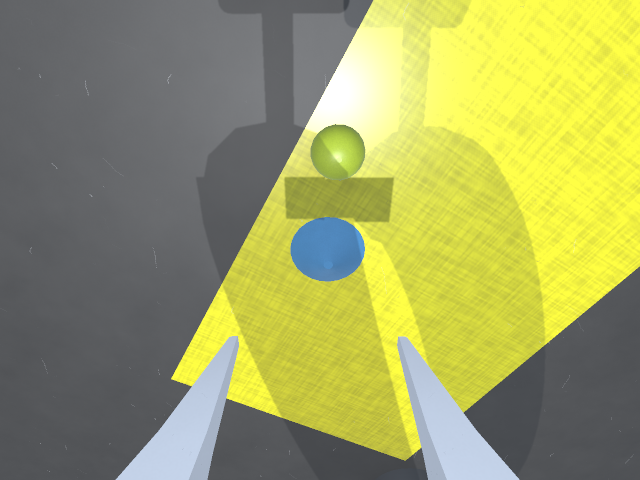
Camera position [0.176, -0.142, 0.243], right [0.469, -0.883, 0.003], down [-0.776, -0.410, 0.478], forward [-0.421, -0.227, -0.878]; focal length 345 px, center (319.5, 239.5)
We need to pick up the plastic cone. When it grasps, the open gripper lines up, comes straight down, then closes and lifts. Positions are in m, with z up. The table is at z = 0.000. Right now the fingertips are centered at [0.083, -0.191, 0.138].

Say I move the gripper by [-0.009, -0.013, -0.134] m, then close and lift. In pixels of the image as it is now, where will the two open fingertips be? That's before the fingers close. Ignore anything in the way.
[285, 226] and [370, 226]

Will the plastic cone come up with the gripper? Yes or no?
No

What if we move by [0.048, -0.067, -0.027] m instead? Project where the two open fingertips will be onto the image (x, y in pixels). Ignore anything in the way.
[422, 281] and [562, 281]

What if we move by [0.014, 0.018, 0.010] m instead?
[199, 316] and [382, 317]

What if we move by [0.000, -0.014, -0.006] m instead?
[270, 341] and [421, 341]
